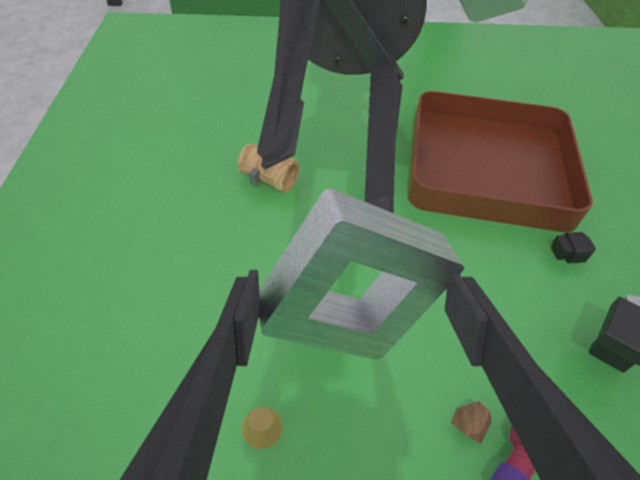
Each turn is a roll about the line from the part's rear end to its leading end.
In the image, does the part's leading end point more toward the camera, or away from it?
away
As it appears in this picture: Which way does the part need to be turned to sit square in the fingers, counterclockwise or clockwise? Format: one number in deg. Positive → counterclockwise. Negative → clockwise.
+31
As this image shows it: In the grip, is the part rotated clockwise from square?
yes
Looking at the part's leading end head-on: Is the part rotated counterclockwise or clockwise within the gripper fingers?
counterclockwise
